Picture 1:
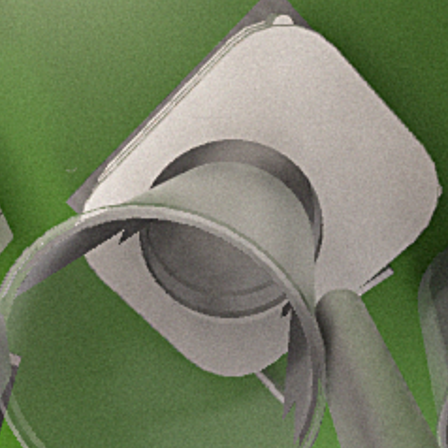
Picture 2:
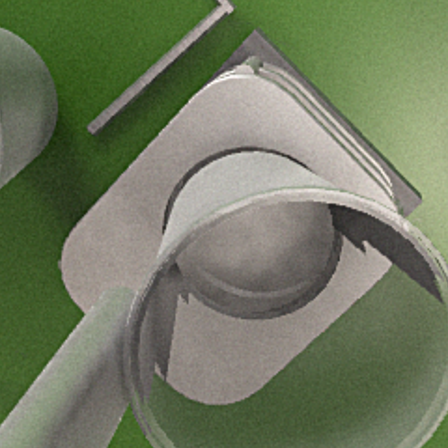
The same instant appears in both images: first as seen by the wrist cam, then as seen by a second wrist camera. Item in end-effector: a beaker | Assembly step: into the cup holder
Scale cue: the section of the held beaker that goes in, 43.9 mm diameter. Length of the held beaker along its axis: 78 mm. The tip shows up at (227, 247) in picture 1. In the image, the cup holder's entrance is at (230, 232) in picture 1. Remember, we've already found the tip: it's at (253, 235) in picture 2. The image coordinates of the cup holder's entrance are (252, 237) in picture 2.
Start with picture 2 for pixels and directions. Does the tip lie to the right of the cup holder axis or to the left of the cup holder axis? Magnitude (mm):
0 mm
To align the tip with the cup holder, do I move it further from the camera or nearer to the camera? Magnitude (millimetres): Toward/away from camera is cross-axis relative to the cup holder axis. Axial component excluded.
2 mm further
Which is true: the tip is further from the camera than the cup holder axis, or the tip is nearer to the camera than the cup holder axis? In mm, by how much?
2 mm nearer
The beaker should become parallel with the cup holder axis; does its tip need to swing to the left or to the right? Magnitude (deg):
11° right
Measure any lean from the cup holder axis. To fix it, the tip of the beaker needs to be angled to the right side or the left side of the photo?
It needs to be angled to the right side.
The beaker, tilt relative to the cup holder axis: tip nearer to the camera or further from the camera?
further
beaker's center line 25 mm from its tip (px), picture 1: (209, 278)
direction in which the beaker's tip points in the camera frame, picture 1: [0.22, -0.37, 0.90]
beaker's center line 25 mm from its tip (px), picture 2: (264, 265)
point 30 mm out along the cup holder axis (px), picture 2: (239, 274)
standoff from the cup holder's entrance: 6 mm
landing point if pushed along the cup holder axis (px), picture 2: (255, 229)
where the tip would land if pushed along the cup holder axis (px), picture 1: (227, 240)
